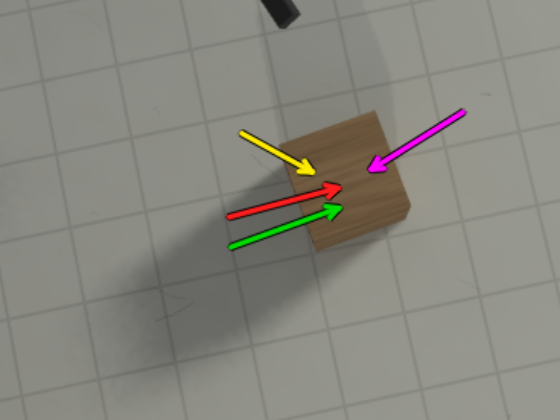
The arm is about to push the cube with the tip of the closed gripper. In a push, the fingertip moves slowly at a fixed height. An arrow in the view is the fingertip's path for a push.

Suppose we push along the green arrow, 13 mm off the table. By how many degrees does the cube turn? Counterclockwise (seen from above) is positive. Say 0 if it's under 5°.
15
